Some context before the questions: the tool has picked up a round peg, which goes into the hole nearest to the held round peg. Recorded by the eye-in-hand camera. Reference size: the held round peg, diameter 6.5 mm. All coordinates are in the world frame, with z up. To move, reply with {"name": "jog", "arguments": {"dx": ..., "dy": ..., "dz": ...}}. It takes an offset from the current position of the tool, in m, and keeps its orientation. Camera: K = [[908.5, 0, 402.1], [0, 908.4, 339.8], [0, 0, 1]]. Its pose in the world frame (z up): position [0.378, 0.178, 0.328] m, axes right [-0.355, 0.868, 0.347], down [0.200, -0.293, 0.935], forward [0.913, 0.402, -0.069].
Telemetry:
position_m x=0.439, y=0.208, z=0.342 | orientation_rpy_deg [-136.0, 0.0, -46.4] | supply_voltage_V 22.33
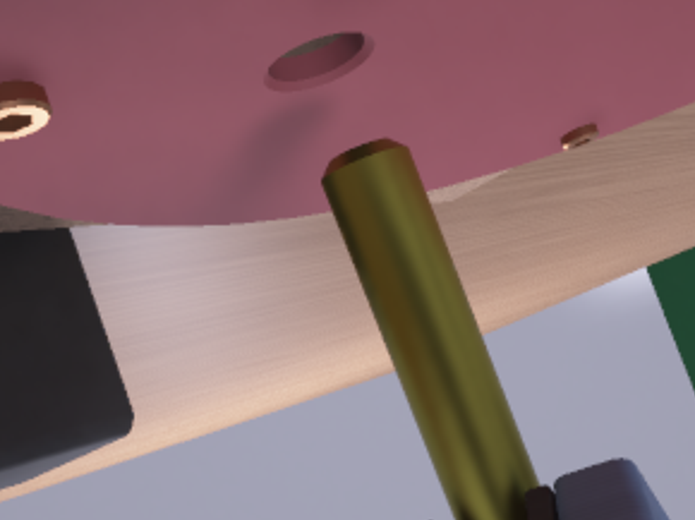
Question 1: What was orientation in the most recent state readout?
[-136.0, 0.0, -46.4]

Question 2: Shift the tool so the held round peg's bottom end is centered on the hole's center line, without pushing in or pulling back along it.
{"name": "jog", "arguments": {"dx": -0.001, "dy": -0.001, "dz": 0.000}}
